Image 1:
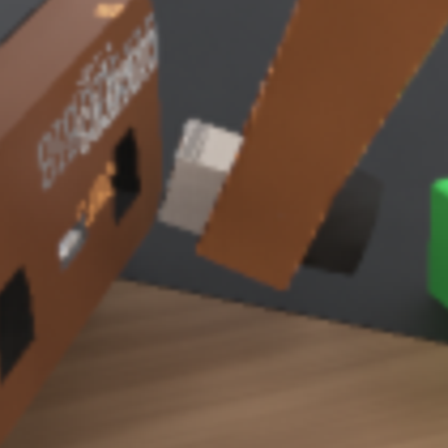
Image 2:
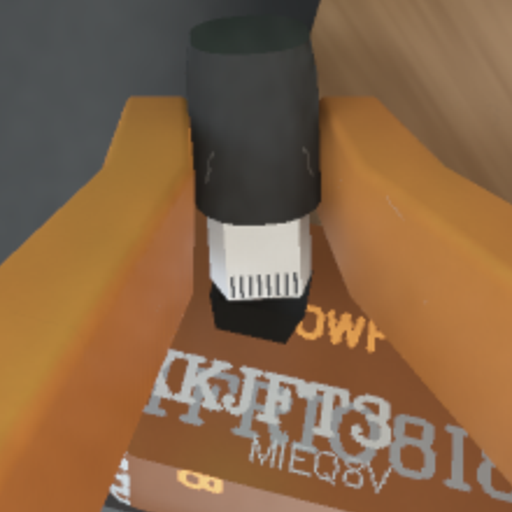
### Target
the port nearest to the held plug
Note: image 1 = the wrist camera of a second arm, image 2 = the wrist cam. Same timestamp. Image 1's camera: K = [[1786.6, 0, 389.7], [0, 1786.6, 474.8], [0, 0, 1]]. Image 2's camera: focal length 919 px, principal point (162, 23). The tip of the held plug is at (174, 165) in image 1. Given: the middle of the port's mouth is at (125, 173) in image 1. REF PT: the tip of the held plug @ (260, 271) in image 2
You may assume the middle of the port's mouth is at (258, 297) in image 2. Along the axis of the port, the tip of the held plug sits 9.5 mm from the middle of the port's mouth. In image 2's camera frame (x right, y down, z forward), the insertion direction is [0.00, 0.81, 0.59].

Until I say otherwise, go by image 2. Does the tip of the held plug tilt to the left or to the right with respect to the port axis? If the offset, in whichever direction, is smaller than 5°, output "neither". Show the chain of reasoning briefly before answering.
Tip at (260, 271)
30 mm back along its center line: (250, 83)
If it were straight, that would be at (274, 122)
The difference has a component of 28.2 px to the left
At about 7.43 px/mm, that's 28.2 / 7.43 = 3.8 mm
Its back end leans asin(3.8 / 30) = 7° that way, so its tip points to the right
Answer: right
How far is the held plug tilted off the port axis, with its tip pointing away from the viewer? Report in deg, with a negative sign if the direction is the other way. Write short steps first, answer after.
If it were straight, the held plug would be seen about 39° from end-on
It's seen about 58° from end-on
Its back end leans 58 - 39 = 19° away from the viewer, so its tip points toward the viewer
Answer: -19
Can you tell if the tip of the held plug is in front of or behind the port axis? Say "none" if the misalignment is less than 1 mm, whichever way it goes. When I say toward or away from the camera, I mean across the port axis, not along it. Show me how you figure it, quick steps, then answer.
Image 2: tip at (260, 271), port at (258, 297)
Image 1: tip at (174, 165), port at (125, 173)
Let g be the gap along the axis, d the offset away from image 2's camera, and s the offset to the right in image 2
s ≈ -0.1 mm
In image 2 it looks 3.7 mm out along the axis: 0.61 g + 0.79 d = 3.7
In image 1 it looks 8.6 mm out along the axis: 0.95 g + 0.16 d - 0.26 s = 8.6
Solving: g = 9.5 mm, d = -2.6 mm
Answer: in front
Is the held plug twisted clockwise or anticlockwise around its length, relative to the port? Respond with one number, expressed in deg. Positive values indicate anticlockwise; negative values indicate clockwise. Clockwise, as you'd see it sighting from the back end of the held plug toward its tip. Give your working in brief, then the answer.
Across its tip, its midline runs from (210, 274) to (309, 268)
Matched to the port, that would run from (211, 267) to (310, 275)
So it's rolled about 15° anticlockwise
Answer: 15
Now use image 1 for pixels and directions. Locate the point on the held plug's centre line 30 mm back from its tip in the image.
(330, 216)
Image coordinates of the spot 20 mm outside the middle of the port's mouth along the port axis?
(230, 185)
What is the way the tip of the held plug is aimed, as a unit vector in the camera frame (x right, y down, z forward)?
[-0.95, -0.29, -0.16]
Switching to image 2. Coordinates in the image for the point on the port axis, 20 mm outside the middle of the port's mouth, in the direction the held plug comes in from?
(267, 209)
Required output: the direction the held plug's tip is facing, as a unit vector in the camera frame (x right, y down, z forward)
[0.07, 0.96, 0.28]
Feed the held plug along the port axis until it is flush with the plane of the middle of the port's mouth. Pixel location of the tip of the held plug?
(256, 311)
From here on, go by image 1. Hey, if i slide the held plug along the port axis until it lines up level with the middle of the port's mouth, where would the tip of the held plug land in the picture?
(124, 160)
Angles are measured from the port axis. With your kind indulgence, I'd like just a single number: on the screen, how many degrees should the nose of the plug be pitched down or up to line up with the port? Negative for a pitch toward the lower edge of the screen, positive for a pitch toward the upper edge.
-12°
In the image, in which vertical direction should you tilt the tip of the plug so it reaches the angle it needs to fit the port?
Down
